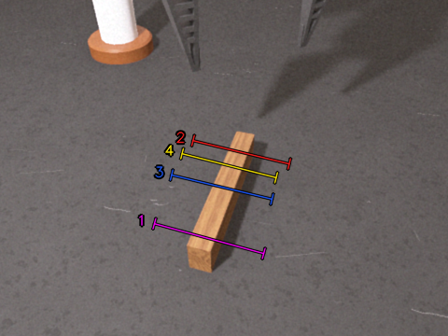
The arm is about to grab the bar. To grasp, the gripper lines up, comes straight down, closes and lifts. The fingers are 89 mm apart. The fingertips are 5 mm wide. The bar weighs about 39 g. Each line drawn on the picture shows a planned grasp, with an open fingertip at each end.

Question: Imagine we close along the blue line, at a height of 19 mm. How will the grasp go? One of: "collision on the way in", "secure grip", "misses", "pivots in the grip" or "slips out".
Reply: secure grip
